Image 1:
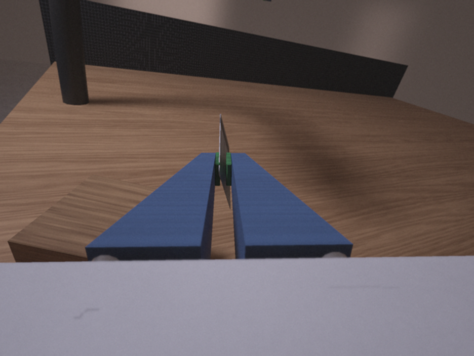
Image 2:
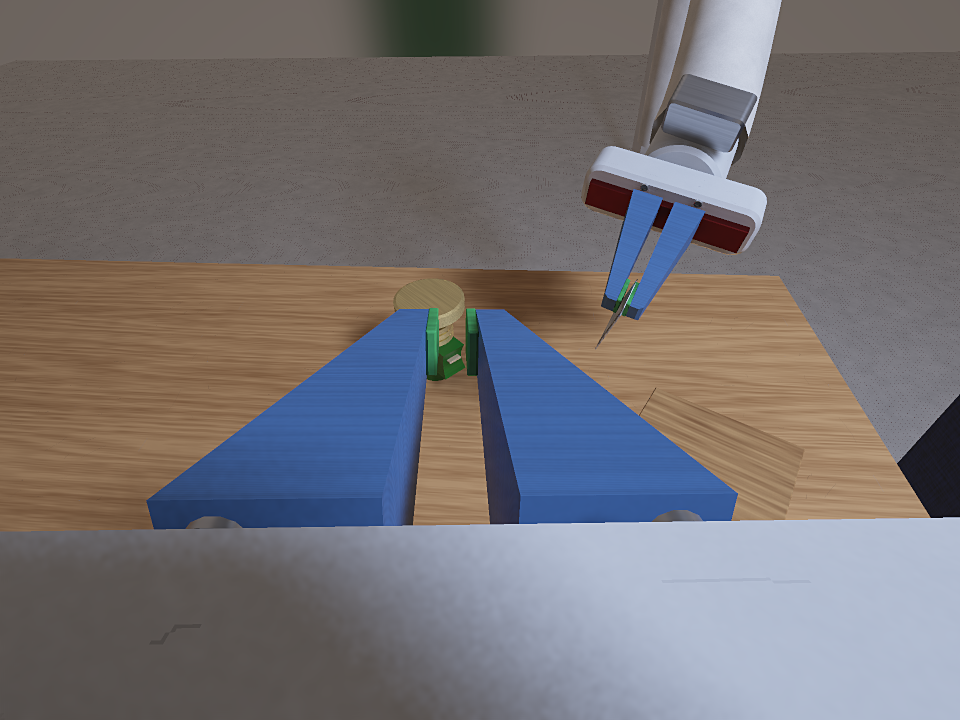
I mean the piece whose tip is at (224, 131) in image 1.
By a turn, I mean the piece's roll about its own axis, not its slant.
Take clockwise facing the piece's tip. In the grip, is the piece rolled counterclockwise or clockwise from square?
Clockwise
